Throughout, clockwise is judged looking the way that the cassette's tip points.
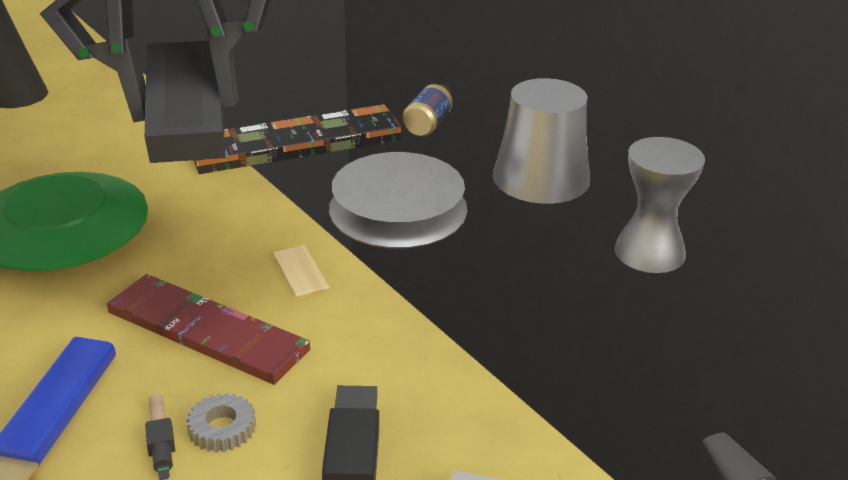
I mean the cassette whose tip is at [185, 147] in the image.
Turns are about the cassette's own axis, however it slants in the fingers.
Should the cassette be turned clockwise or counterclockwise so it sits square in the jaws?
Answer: Clockwise
